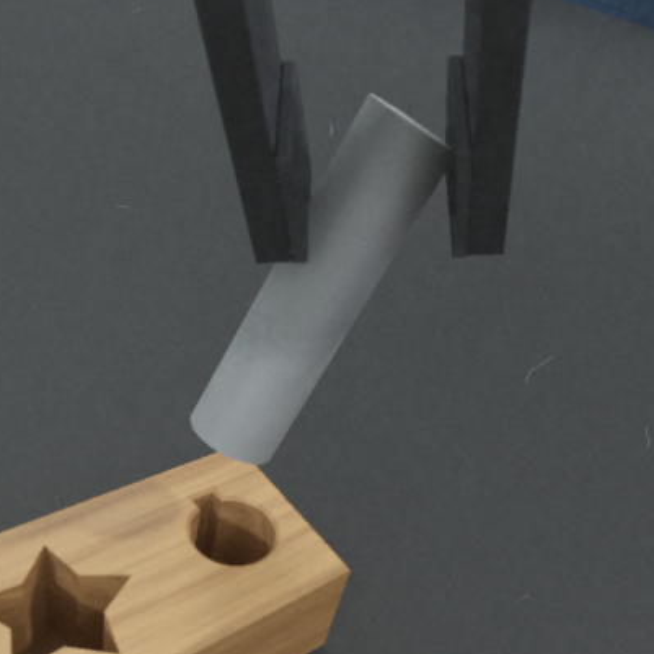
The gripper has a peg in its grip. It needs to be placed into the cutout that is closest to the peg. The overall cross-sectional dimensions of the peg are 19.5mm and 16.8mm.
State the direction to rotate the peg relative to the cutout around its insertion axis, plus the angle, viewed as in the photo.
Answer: counterclockwise, 39°
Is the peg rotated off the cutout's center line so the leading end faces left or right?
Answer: Left
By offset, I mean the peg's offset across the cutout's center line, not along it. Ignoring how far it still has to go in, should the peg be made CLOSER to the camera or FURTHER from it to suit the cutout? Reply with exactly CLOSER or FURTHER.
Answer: CLOSER
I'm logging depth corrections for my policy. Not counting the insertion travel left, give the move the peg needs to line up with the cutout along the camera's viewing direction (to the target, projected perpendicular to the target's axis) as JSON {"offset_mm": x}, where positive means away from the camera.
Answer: {"offset_mm": -4}
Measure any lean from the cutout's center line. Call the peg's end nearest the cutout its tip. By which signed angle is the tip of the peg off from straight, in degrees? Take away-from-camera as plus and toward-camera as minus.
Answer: -17°
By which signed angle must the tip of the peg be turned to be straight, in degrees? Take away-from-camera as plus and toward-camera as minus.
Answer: +17°
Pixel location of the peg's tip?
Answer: [231, 436]
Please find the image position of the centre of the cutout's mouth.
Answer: [233, 529]
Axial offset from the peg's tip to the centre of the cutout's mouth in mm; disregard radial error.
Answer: 22 mm
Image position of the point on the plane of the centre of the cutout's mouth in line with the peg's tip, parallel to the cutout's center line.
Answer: [218, 511]
